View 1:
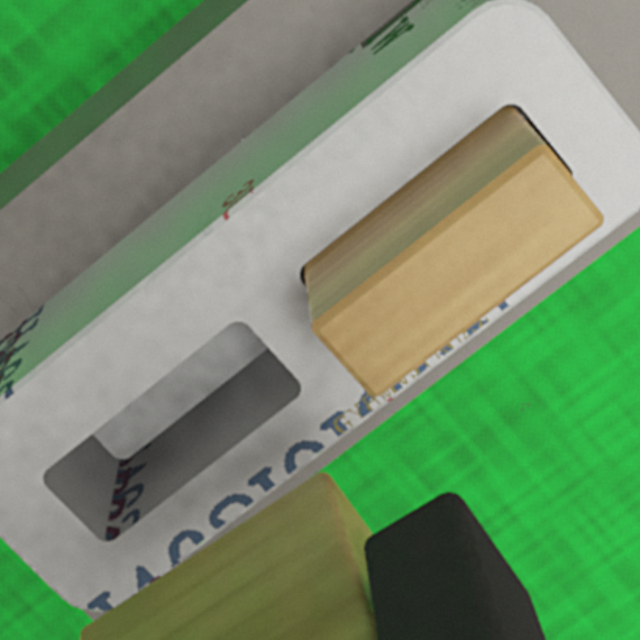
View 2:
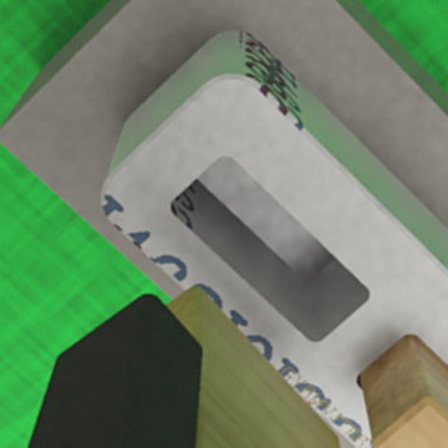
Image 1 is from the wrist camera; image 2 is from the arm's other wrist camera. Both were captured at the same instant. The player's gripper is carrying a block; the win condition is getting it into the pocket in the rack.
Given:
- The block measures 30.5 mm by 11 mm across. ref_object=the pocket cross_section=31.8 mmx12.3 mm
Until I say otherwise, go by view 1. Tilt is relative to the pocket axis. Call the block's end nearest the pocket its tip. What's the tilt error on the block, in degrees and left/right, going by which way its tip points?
4.1° left

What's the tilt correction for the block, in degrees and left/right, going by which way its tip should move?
4.1° right

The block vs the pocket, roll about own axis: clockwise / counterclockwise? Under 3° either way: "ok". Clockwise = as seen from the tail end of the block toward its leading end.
clockwise

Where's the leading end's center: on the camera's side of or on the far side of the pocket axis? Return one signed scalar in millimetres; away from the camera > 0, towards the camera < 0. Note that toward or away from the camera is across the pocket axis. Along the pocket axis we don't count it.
4.9

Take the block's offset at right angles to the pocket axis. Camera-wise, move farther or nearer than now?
Nearer

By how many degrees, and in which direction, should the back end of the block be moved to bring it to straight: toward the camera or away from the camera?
2.8°, away from the camera

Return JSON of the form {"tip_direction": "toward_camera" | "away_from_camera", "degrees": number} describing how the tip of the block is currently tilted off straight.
{"tip_direction": "away_from_camera", "degrees": 2.8}
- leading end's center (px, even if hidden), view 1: (229, 586)
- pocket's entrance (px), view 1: (171, 434)
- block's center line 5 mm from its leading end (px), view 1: (232, 612)
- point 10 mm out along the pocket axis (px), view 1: (166, 474)
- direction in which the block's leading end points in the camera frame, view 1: [-0.09, -0.22, 0.97]
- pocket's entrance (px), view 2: (271, 251)
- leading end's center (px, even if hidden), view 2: (237, 384)
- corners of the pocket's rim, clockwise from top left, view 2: (165, 206), (225, 151), (374, 294), (315, 346)
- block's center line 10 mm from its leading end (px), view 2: (240, 434)
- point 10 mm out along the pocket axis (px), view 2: (273, 281)
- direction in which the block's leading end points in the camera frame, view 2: [-0.06, -0.33, 0.94]
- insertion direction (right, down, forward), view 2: [-0.01, -0.26, 0.96]
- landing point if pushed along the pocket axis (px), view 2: (238, 298)
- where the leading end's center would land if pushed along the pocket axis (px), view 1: (231, 475)

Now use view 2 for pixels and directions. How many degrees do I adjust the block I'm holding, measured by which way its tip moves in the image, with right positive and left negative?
2.7°

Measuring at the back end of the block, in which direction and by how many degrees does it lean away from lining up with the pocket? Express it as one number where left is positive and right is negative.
-2.7°
